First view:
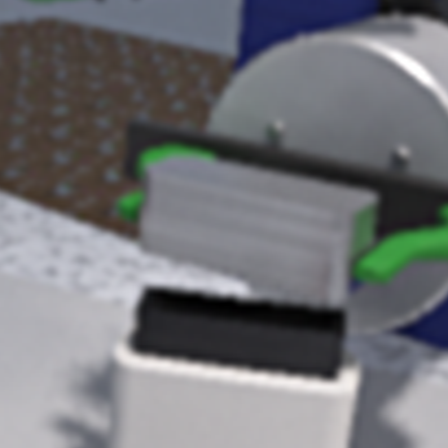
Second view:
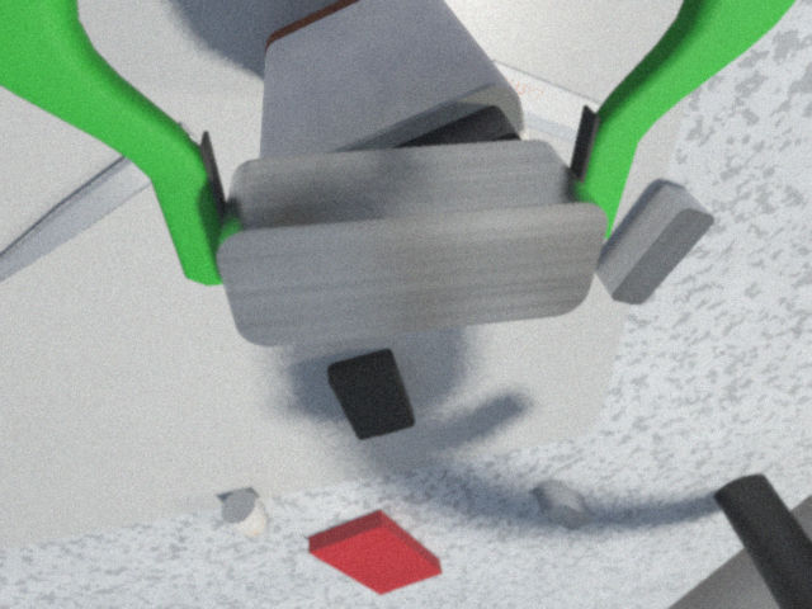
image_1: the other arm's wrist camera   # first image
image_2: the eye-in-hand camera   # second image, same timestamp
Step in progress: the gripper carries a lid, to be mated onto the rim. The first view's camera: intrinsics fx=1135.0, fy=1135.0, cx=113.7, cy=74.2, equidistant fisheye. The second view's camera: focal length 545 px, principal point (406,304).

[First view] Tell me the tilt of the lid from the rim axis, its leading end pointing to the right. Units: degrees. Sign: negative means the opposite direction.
+0.1
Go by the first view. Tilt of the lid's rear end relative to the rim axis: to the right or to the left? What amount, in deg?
left, 0.1°
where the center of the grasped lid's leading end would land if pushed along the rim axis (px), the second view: (392,181)
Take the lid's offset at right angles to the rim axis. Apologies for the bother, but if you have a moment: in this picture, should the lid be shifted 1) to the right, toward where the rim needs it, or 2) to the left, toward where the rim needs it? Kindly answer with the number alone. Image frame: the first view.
2
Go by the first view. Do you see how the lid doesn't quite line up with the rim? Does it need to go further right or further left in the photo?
It needs to go further left.
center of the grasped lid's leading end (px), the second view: (399,205)
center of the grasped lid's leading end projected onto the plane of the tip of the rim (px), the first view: (247,296)
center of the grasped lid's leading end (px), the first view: (251,265)
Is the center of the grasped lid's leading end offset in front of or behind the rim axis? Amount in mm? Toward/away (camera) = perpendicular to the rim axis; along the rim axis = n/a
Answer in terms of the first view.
behind, 7.5 mm
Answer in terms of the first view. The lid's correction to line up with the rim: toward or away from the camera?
Toward
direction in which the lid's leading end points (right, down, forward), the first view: [-0.06, 0.98, 0.18]
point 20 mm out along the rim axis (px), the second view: (428,288)
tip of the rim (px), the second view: (406,215)
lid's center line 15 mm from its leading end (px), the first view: (257,200)
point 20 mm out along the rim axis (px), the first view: (251,222)
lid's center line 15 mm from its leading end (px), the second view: (414,261)
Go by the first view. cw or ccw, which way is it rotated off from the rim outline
cw
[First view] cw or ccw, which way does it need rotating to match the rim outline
ccw
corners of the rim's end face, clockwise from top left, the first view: (145,283), (348,308), (346,336), (132,308)
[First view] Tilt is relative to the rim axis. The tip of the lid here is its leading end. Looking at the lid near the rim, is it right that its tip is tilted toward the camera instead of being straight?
Yes
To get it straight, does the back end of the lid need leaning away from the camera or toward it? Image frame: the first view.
Toward the camera
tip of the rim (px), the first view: (242,309)
